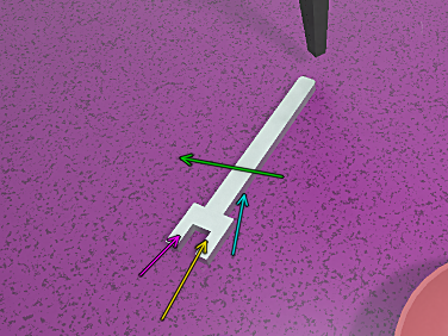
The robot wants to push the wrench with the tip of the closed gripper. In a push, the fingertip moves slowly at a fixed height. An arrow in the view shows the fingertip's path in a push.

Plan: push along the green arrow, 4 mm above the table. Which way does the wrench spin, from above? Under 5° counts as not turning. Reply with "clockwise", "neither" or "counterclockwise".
clockwise
